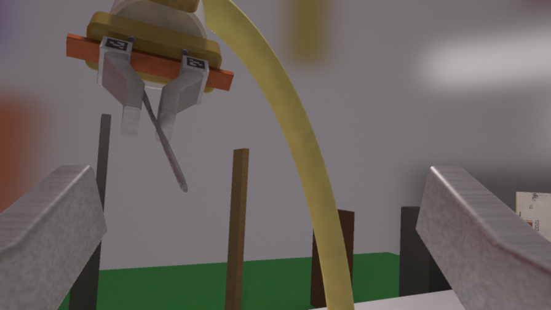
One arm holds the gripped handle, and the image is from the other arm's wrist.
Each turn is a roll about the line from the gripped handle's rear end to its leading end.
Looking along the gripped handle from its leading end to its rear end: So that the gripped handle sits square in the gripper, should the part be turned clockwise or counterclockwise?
clockwise

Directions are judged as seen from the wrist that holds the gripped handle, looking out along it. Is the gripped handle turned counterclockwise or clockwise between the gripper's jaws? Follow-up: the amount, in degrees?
clockwise, 24.2°
